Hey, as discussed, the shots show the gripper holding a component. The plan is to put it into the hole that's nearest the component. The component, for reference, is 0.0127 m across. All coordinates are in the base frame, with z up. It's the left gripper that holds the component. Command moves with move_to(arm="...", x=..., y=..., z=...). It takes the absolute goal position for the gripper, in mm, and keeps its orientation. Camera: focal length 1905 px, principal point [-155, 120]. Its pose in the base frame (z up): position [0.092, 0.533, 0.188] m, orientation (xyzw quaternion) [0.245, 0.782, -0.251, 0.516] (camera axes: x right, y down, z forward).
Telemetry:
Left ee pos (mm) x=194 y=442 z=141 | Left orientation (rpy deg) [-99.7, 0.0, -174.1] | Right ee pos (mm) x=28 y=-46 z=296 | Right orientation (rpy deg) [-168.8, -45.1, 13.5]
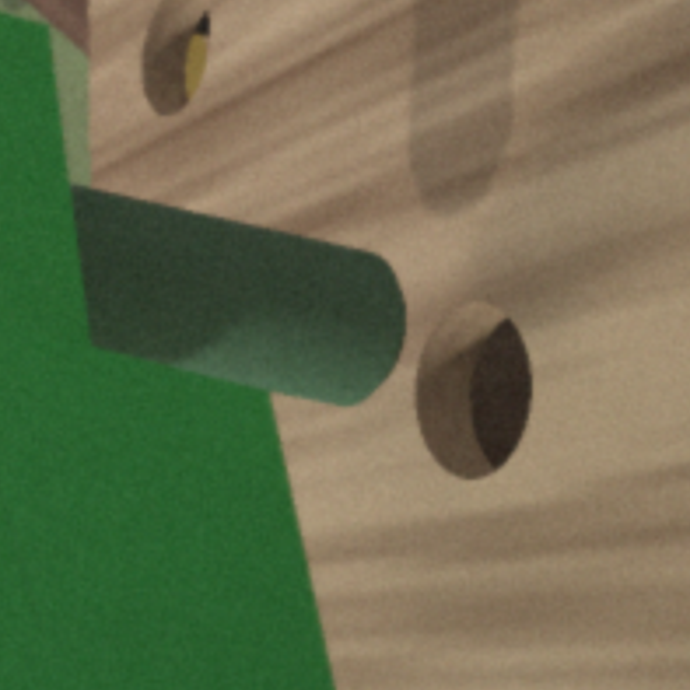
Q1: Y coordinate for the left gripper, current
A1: 442

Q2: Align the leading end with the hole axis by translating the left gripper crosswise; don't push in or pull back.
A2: move_to(arm="left", x=194, y=447, z=141)

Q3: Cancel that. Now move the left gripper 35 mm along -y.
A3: move_to(arm="left", x=194, y=407, z=141)
